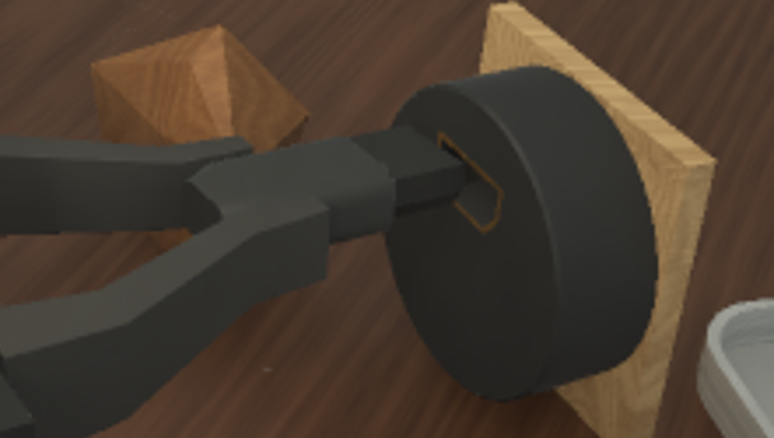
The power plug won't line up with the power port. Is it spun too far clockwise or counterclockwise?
It's spun 8.4° too far counterclockwise.
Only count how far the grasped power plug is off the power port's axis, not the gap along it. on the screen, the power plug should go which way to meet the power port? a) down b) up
a
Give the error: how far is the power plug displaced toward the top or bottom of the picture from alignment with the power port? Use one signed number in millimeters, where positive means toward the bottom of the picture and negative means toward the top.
-5.0 mm
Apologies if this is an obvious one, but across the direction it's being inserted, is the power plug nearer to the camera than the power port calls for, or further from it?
nearer
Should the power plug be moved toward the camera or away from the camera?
away from the camera
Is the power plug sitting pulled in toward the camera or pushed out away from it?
Pulled in toward the camera, 2.0 mm.
